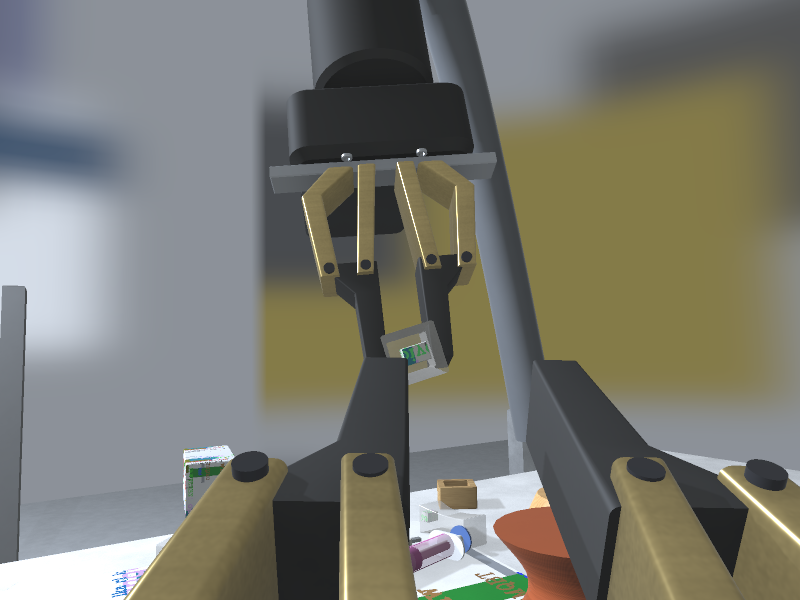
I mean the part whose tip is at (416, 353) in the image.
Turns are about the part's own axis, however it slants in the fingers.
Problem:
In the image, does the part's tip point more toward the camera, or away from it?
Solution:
toward
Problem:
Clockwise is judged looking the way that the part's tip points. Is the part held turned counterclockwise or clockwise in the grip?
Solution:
clockwise
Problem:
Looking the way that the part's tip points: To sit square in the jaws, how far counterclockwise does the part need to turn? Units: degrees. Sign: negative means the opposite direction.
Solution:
12
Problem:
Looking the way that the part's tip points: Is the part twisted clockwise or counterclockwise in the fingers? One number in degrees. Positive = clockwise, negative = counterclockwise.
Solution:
12
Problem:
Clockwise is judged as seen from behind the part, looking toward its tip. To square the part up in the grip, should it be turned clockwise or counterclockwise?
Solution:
counterclockwise
